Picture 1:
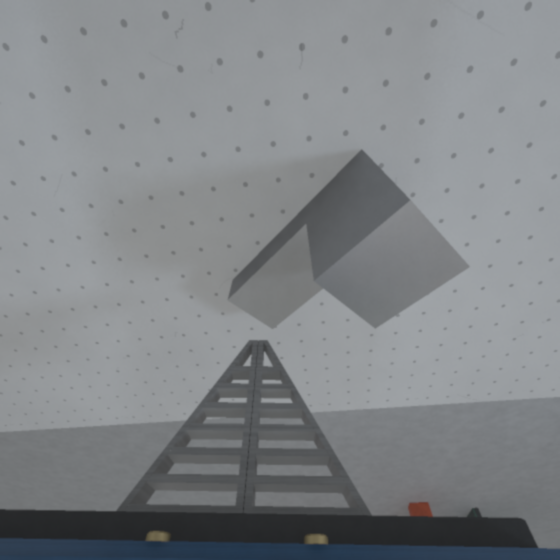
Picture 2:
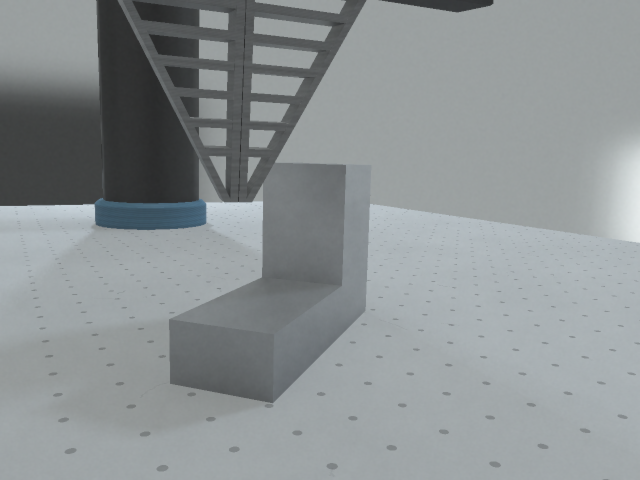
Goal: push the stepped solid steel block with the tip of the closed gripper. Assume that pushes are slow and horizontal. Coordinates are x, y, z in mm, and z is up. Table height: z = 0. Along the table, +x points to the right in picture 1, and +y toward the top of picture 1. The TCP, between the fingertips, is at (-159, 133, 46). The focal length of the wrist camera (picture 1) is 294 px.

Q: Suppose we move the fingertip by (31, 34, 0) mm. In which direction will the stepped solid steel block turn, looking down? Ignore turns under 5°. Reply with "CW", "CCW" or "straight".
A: straight

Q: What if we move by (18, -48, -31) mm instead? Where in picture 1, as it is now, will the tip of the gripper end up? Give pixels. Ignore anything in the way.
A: (297, 360)

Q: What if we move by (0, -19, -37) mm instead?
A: (265, 315)
